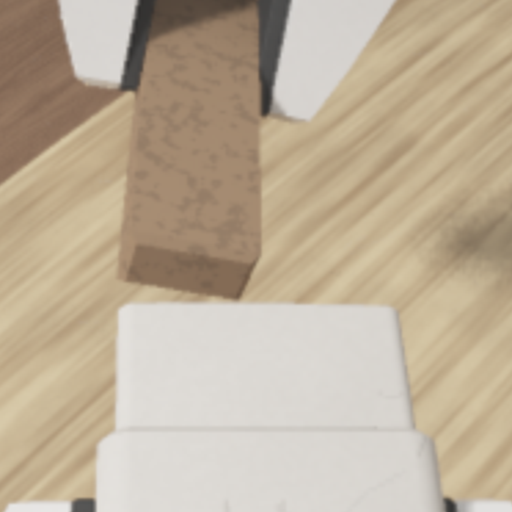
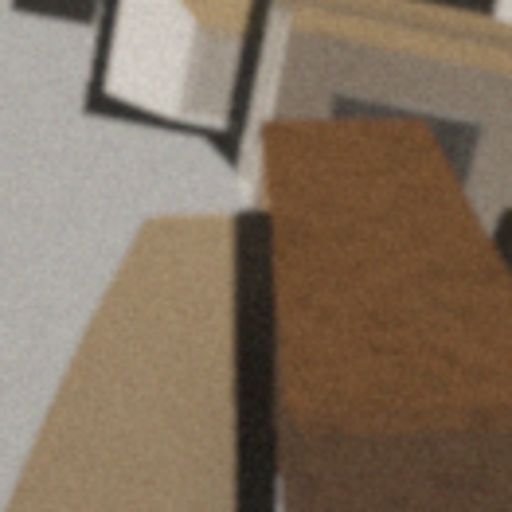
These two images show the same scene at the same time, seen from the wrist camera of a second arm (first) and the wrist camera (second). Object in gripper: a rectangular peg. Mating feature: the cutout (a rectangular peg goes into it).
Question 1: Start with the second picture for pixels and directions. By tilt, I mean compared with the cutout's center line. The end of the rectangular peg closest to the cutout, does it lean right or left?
It leans left.
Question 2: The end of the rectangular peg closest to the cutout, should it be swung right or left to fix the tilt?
It should be swung right.
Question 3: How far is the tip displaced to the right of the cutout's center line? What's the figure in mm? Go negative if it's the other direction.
-6
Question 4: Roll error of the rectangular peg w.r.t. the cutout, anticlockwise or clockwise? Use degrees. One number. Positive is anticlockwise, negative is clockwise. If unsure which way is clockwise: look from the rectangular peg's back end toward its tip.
11
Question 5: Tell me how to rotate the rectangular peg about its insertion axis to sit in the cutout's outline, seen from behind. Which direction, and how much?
Clockwise, 11 degrees
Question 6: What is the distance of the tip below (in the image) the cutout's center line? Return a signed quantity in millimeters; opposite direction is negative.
-2
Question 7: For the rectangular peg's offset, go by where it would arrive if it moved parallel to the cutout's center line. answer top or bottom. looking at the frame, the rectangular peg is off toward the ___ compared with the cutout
top
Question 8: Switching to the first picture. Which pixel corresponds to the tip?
[187, 272]
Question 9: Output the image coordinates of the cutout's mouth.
[252, 361]
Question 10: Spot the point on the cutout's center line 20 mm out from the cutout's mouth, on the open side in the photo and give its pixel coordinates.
[242, 207]
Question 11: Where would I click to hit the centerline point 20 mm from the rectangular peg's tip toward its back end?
[193, 139]
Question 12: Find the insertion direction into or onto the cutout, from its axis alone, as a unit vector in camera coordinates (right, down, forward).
[0.01, 0.90, -0.43]
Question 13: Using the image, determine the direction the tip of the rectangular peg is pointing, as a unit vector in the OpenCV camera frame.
[-0.05, 0.90, -0.43]
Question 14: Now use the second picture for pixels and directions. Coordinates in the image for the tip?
[340, 164]
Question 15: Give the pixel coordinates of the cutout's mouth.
[398, 156]
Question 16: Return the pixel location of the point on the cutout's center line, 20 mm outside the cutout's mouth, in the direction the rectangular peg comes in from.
[414, 220]
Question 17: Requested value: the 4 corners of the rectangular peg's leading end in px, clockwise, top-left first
[269, 127], [411, 127], [409, 201], [269, 202]
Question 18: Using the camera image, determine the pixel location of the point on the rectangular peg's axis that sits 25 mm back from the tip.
[368, 264]
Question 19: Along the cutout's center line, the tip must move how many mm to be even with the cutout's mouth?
12 mm
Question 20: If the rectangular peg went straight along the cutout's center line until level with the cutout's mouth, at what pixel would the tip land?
[337, 131]
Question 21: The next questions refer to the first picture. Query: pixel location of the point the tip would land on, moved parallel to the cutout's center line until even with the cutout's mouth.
[189, 367]
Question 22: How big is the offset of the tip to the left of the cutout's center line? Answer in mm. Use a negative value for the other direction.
6
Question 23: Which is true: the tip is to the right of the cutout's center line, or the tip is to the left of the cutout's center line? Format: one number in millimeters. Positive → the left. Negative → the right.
6
